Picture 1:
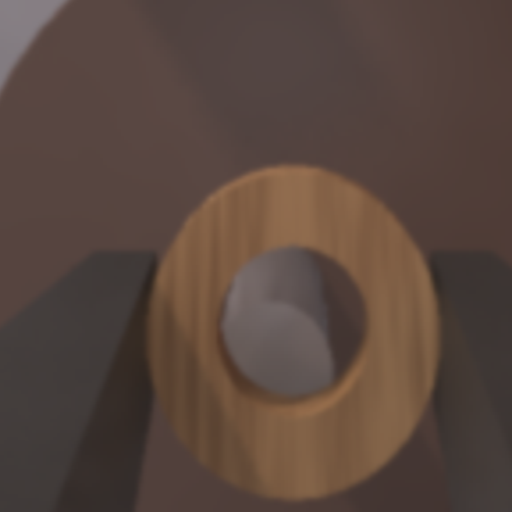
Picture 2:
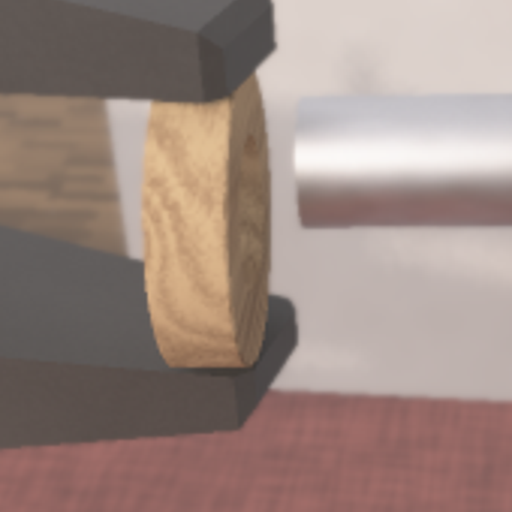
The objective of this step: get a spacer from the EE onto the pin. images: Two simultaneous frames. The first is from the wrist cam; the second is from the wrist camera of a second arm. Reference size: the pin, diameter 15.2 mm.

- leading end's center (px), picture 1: [293, 313]
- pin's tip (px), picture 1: [272, 369]
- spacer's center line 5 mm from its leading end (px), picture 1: [293, 323]
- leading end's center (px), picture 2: [251, 214]
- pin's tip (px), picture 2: [302, 162]
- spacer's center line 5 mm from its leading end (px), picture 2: [207, 214]
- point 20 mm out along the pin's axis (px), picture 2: [130, 164]
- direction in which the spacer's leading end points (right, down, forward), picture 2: [1.00, -0.01, -0.06]
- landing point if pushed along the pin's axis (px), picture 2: [298, 213]
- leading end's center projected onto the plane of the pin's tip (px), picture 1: [293, 304]

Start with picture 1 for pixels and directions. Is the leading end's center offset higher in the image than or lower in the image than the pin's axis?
higher

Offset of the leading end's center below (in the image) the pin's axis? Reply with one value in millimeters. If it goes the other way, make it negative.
-7.3

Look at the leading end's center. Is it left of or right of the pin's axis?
right

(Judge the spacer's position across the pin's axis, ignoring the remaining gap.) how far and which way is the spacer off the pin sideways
2.7 mm right

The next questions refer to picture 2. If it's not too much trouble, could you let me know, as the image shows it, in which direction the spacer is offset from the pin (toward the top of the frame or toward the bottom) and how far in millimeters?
Toward the bottom of the frame, 5.8 mm

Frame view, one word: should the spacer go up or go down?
up
